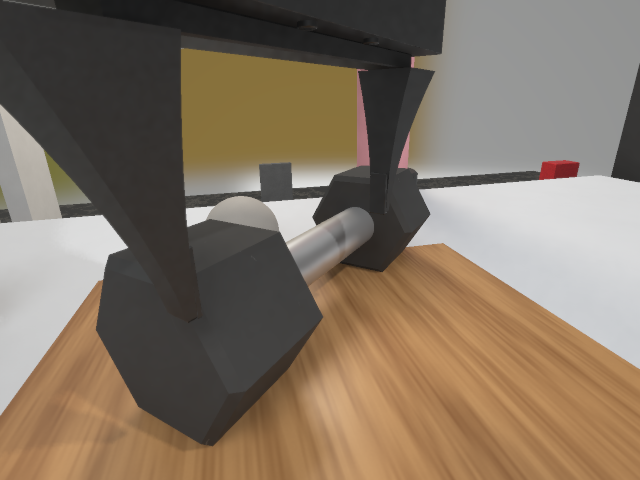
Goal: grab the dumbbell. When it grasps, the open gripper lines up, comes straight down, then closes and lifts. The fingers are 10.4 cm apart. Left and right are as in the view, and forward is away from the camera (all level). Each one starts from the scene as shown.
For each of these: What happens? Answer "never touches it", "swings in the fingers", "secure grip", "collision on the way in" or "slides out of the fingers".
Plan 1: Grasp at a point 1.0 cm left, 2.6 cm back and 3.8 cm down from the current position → slides out of the fingers
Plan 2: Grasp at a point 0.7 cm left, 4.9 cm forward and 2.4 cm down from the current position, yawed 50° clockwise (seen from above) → slides out of the fingers
